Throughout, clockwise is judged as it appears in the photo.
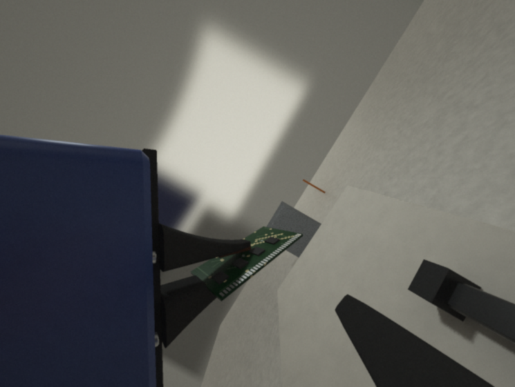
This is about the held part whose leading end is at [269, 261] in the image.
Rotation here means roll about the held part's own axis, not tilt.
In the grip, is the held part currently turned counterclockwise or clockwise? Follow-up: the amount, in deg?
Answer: Counterclockwise, 19 degrees
